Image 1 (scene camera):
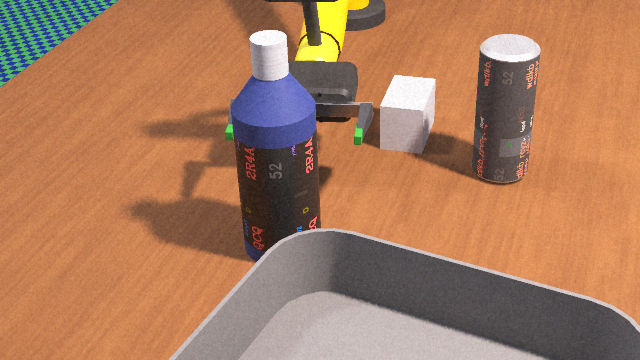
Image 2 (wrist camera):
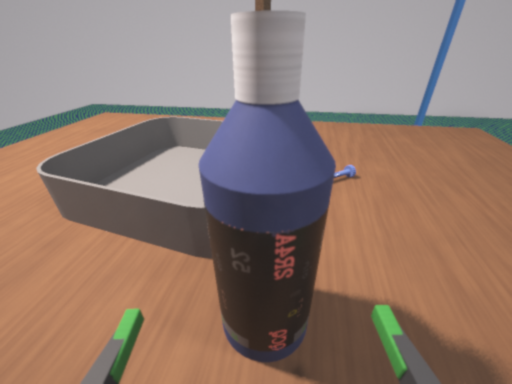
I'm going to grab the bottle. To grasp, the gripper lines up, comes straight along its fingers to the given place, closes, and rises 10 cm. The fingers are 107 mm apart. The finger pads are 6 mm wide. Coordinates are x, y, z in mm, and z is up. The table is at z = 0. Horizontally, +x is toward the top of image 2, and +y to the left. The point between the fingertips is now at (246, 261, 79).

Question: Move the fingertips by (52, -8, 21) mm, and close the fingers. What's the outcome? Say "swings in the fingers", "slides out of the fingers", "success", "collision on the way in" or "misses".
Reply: success

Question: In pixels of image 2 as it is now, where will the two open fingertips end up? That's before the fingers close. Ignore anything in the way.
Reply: (180, 210) and (357, 208)

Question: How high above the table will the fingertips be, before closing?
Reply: 100 mm
